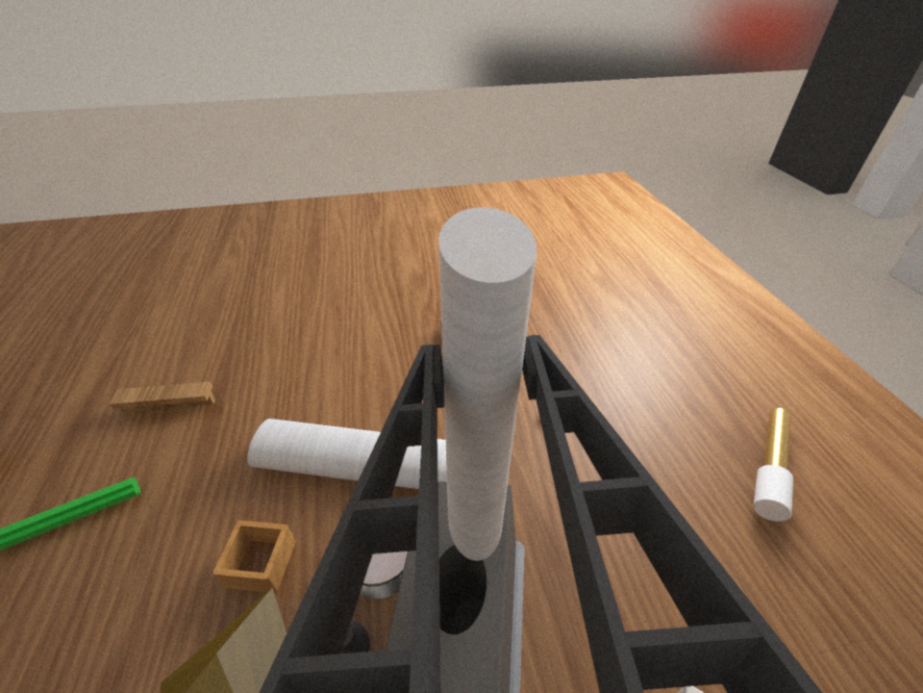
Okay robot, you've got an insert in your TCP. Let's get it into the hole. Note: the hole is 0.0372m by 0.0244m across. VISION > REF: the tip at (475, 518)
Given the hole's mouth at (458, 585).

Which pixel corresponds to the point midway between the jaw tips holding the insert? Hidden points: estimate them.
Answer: (481, 353)

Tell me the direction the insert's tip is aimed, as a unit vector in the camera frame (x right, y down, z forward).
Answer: [0.00, 0.74, 0.67]

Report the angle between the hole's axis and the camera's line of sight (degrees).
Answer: 23 deg

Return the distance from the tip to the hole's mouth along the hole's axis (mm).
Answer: 13.2 mm

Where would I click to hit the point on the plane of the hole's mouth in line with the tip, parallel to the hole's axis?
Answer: (477, 533)

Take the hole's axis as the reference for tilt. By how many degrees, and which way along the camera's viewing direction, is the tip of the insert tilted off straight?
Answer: 3° away from the camera

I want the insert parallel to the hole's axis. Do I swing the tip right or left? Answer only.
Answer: Right

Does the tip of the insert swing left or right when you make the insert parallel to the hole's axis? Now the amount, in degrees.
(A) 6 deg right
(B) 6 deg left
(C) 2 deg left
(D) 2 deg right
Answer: A

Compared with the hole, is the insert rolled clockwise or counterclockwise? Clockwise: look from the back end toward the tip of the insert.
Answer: Counterclockwise

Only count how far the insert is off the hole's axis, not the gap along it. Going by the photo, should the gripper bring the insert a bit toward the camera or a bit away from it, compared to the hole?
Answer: A bit toward the camera, 20.1 mm.

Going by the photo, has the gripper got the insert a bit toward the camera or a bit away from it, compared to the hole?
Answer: A bit away from the camera, 20.1 mm.

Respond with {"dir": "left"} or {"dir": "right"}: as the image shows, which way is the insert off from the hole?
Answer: {"dir": "right"}

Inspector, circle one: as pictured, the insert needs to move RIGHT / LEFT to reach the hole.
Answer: Left
